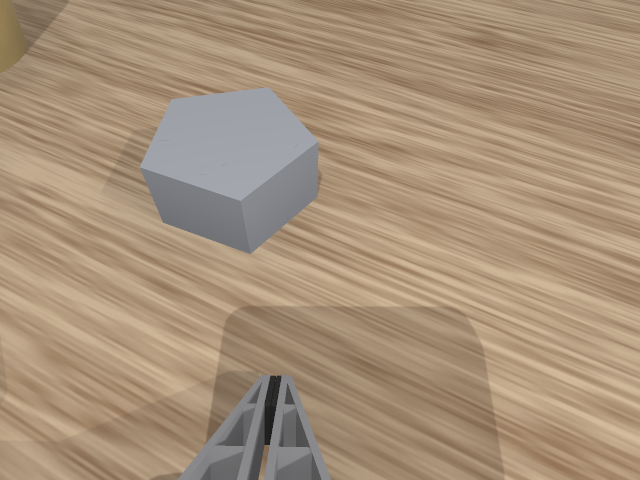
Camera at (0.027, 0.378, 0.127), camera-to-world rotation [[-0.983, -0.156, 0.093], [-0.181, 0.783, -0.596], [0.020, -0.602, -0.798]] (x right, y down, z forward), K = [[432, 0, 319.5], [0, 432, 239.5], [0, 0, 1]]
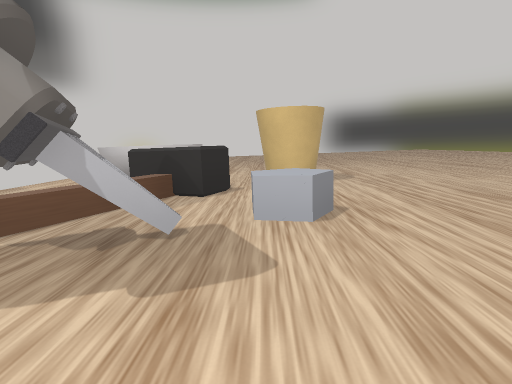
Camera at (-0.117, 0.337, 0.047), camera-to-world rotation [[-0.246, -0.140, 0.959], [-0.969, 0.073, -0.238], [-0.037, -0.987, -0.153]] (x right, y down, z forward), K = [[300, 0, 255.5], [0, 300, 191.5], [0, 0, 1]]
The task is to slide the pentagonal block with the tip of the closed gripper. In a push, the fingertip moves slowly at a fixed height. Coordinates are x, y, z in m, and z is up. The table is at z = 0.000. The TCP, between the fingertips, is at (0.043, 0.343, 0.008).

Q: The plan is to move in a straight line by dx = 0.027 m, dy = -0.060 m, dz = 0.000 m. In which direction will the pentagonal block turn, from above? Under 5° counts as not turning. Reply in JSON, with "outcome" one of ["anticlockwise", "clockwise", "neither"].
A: {"outcome": "neither"}
